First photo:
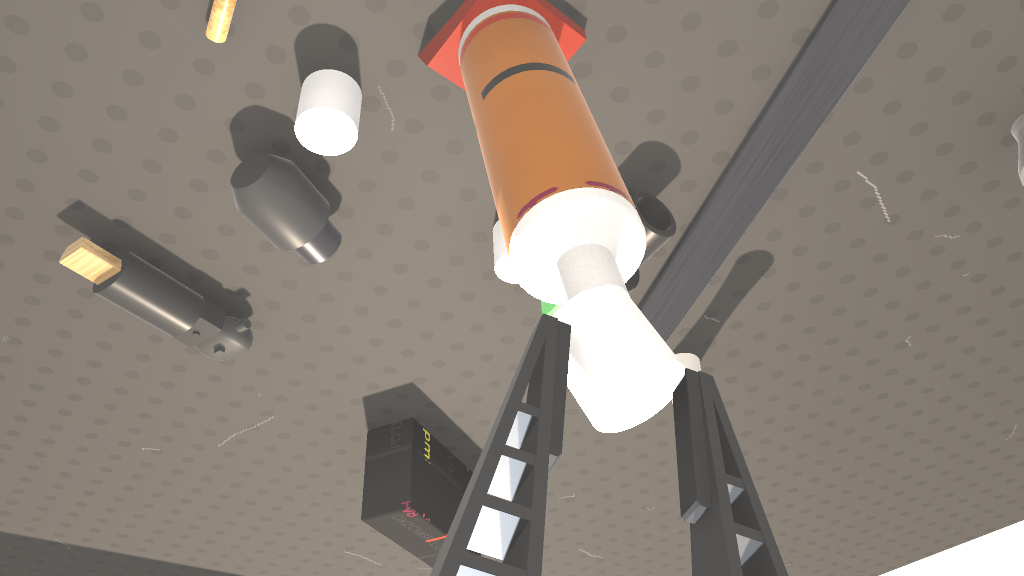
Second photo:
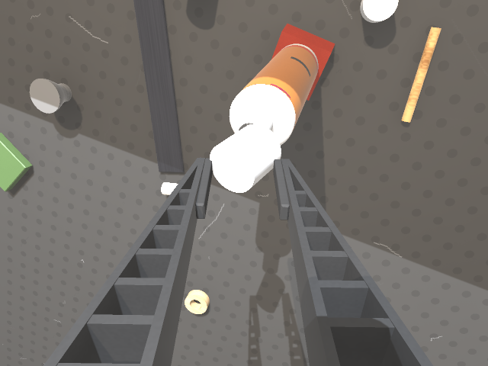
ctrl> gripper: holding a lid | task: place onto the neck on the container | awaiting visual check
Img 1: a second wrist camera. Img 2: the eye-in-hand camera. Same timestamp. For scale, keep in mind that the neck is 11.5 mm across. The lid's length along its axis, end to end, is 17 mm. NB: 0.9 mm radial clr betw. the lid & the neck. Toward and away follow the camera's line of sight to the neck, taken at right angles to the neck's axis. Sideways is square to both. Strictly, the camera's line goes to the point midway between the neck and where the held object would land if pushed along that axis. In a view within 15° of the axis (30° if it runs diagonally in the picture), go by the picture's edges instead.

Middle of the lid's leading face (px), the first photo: (585, 322)
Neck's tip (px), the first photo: (599, 309)
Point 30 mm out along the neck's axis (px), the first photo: (648, 445)
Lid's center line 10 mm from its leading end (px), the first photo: (615, 364)
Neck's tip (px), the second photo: (250, 135)
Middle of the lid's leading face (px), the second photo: (259, 147)
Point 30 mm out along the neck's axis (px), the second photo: (222, 177)
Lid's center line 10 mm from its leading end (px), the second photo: (243, 159)
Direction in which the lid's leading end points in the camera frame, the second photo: [0.55, -0.47, 0.69]
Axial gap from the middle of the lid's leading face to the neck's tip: 5.6 mm
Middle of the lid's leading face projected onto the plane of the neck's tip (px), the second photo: (263, 140)
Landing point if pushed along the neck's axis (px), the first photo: (577, 299)

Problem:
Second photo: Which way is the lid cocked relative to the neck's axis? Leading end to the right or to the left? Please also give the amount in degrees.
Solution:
14° right

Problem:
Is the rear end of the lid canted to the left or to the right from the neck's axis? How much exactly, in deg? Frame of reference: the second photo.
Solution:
14° left

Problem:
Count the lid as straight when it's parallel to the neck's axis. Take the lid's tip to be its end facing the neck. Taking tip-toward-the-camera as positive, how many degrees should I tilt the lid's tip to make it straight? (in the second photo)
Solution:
-9 degrees

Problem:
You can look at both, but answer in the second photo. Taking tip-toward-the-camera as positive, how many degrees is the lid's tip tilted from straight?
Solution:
9 degrees
